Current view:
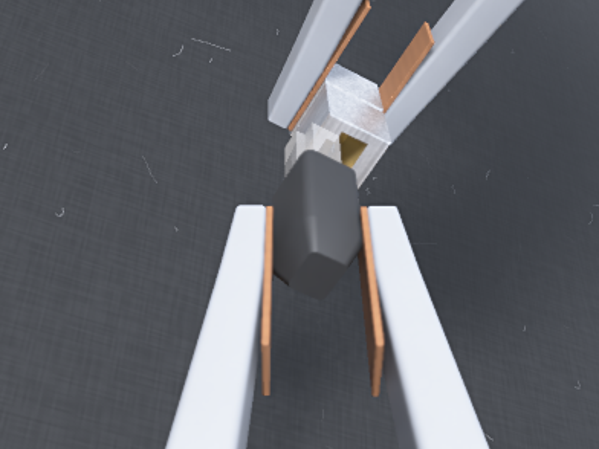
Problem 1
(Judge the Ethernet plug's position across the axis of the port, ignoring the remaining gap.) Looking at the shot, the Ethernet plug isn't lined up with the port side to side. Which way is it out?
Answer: Left
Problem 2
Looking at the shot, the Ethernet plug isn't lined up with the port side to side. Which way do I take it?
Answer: Right
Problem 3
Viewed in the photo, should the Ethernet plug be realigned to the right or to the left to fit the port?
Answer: Right
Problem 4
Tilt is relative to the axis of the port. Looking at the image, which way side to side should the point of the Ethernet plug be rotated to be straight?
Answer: Left
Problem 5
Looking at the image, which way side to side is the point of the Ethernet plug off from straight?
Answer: Right
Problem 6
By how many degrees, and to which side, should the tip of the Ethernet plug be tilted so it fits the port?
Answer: 2° to the left
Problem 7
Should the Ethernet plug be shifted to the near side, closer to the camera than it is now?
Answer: No
